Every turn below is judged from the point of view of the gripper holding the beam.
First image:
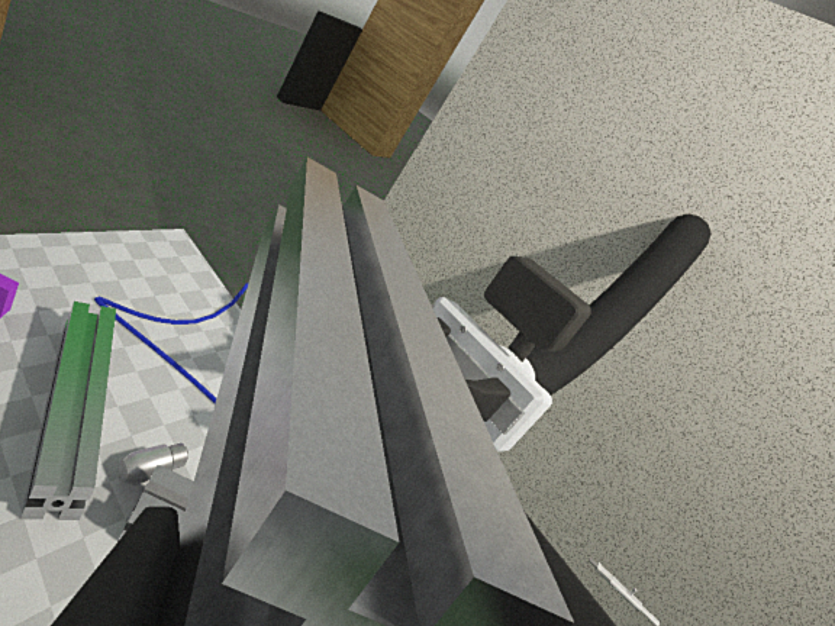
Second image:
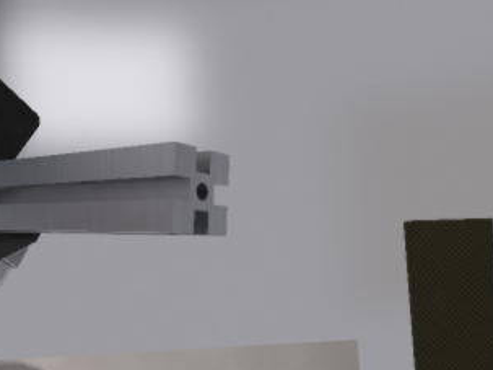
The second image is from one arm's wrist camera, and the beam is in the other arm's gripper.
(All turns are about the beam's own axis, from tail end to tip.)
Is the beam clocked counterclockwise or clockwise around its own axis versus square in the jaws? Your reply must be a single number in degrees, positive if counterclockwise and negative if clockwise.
-31
